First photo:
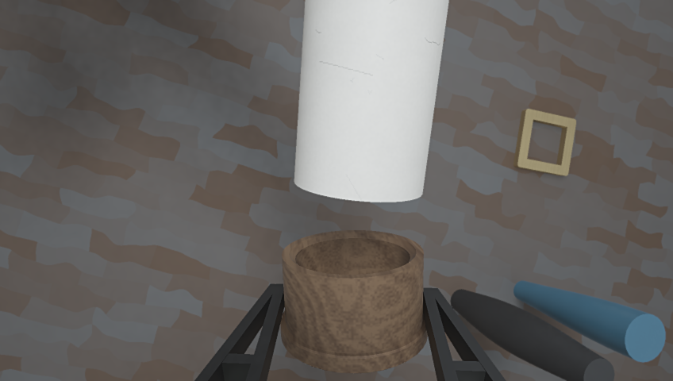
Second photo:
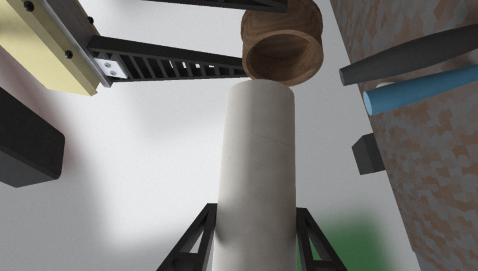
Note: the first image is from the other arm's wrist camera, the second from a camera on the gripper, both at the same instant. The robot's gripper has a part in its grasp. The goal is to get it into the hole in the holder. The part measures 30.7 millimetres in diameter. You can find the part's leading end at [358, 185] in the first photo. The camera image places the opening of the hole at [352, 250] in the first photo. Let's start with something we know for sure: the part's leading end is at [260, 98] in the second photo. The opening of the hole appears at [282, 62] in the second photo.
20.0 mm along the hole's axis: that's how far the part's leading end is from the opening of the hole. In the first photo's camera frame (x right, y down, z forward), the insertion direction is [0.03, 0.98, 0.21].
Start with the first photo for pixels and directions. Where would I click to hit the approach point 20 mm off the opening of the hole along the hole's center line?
[350, 178]
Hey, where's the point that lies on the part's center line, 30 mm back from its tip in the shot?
[370, 54]
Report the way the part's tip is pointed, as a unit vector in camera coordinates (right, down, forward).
[-0.08, 0.97, 0.24]
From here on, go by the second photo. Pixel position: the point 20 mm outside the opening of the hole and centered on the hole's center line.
[283, 95]
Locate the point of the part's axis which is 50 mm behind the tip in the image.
[256, 210]
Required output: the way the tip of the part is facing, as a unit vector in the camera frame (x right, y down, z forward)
[0.06, -0.93, 0.38]
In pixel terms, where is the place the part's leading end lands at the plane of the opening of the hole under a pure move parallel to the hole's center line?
[260, 65]
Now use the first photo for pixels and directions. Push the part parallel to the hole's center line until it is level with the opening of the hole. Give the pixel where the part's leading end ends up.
[359, 263]
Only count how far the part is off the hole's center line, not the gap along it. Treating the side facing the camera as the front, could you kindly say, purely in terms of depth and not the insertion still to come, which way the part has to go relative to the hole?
Toward the back
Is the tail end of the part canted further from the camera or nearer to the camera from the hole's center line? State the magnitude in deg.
nearer, 1°
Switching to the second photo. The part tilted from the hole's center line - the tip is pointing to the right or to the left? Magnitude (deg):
right, 2°
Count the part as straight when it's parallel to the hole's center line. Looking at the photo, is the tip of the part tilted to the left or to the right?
To the right.
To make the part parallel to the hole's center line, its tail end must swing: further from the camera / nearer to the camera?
nearer
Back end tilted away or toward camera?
away
